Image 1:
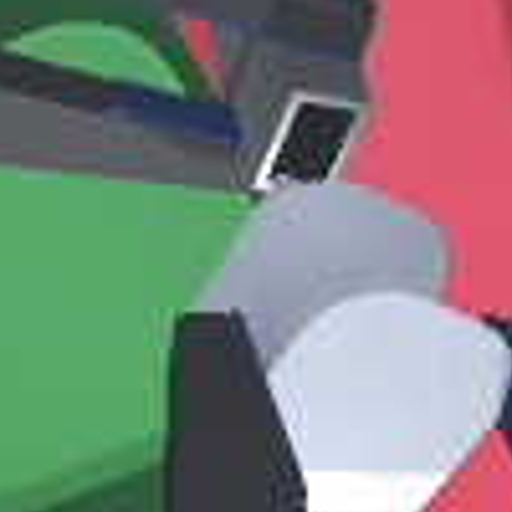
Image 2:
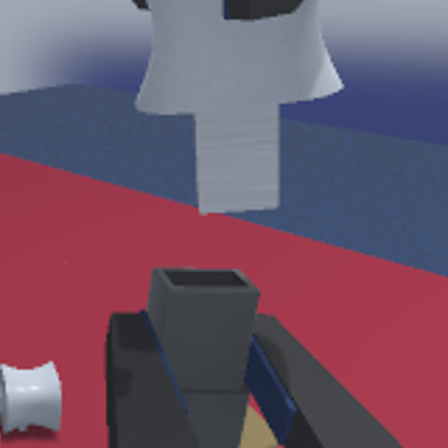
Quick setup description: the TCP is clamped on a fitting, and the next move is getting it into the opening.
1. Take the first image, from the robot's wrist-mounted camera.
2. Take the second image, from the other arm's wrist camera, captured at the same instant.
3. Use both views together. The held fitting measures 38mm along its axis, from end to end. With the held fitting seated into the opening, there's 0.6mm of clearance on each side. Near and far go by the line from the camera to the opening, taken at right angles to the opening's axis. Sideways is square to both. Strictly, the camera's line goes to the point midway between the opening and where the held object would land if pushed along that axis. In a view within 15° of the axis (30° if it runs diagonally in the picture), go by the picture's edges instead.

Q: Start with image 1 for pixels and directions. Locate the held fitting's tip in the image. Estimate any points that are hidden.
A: x=274, y=219
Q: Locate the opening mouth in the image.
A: x=311, y=146
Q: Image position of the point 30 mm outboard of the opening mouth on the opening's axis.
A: x=355, y=316
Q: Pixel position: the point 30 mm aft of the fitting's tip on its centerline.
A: x=341, y=371
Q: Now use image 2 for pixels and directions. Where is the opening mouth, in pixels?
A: x=205, y=278
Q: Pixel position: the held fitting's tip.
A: x=236, y=205
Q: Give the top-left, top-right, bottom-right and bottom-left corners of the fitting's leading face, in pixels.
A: x=199, y=202, x=271, y=196, x=276, y=208, x=200, y=213
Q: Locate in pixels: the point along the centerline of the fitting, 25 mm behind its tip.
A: x=232, y=39
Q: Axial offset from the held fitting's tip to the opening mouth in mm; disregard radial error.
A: 14.9 mm
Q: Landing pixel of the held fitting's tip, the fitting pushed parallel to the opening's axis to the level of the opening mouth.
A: x=221, y=293
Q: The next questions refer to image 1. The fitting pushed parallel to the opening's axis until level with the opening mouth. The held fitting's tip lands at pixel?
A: x=257, y=140
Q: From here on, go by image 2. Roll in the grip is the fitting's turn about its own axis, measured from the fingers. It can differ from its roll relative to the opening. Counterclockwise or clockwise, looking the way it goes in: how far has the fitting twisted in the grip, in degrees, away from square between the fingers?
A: clockwise, 24 degrees
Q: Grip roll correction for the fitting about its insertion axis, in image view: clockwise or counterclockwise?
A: counterclockwise
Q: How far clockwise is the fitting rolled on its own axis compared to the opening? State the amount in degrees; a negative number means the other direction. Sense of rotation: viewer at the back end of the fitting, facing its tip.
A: 15
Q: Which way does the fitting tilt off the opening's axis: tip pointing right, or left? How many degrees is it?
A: right, 10°
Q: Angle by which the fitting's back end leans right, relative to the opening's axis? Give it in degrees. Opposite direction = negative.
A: -10
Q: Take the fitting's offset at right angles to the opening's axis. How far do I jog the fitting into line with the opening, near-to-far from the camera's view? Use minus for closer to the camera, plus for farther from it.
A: +6.1 mm
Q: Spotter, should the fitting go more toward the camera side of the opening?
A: No
